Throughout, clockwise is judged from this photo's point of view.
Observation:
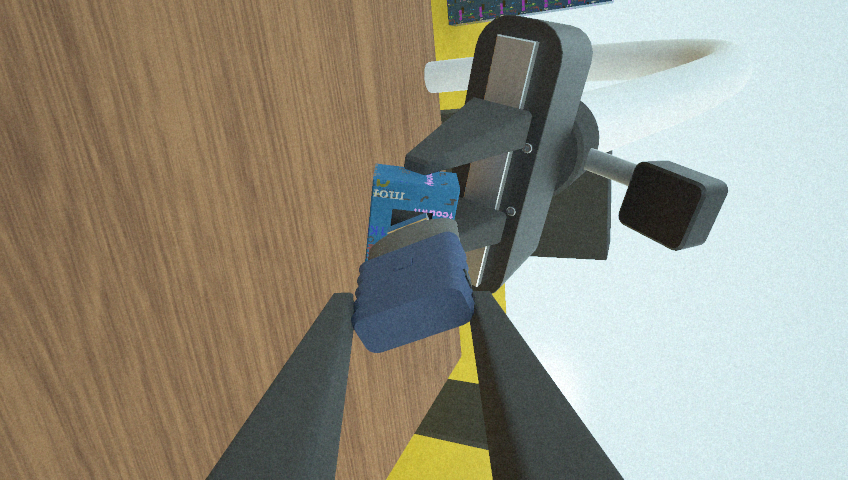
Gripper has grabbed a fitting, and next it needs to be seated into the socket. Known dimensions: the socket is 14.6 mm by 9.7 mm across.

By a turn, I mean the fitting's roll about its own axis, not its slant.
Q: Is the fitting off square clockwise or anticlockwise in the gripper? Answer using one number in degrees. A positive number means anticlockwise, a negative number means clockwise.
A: 23.1
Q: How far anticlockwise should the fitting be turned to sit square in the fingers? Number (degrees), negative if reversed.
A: -23.1
